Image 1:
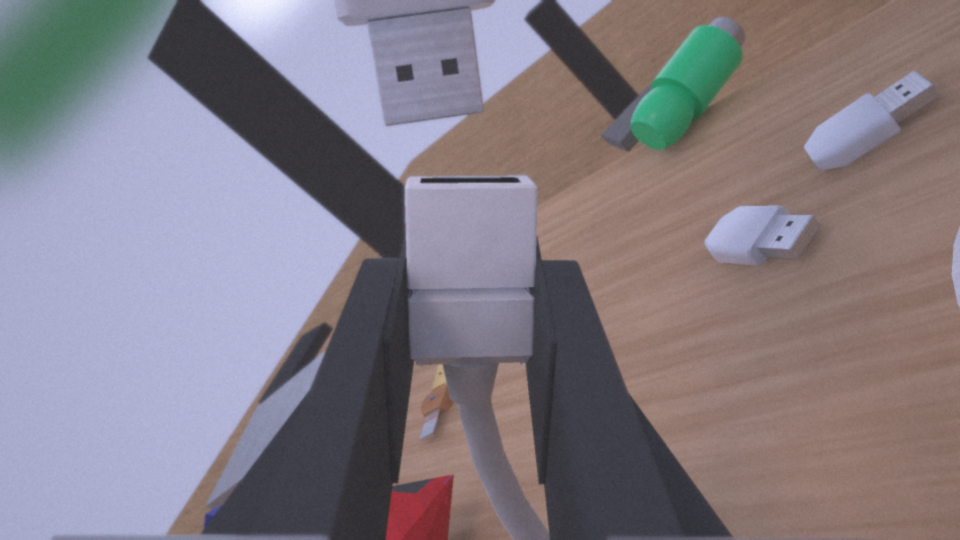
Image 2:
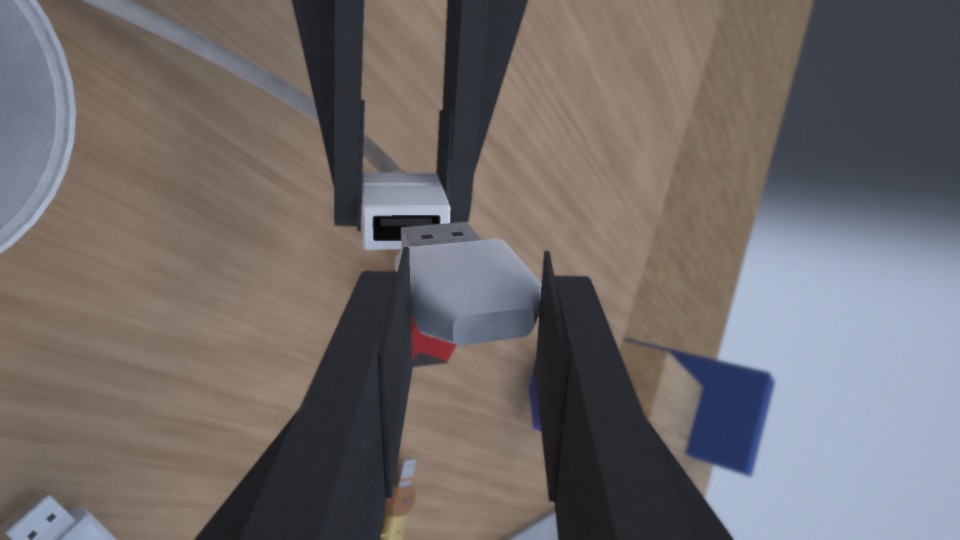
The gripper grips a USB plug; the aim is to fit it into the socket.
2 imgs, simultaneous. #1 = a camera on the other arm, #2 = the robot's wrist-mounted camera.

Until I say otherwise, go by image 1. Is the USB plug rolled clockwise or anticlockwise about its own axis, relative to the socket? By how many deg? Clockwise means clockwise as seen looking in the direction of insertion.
2° anticlockwise
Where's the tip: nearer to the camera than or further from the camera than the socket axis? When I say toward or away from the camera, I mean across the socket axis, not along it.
nearer
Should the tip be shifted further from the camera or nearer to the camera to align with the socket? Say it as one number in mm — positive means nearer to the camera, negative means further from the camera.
-1.4
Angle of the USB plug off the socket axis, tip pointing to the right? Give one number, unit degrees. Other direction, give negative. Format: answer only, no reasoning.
8
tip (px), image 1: (434, 118)
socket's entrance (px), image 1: (470, 180)
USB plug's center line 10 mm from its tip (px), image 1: (421, 32)
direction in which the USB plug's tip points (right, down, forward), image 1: [0.13, 0.95, 0.27]
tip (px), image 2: (434, 235)
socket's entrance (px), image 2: (406, 228)
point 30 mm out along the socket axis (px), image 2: (419, 298)
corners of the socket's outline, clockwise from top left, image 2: (372, 215), (440, 214), (440, 240), (372, 241)
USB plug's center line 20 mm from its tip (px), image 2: (465, 283)
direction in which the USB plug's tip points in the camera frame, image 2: [-0.29, -0.40, 0.87]
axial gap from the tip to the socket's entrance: 7.7 mm
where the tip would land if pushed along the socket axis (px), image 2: (430, 221)
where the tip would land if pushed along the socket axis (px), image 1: (435, 182)
